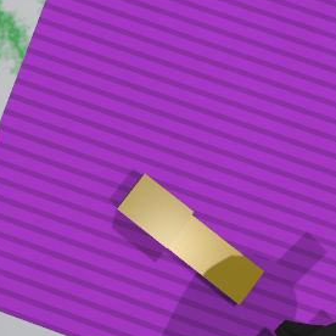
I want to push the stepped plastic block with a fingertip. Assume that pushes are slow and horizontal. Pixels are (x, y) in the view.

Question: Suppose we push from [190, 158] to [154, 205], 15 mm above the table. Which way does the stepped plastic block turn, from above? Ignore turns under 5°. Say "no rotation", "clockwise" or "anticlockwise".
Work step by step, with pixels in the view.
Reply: In the view, it goes mostly down.
The center of mass is at [171, 224].
The push's line passes left of the center of mass.
Pushing down, left of the center of mass, turns it counterclockwise.
Answer: anticlockwise
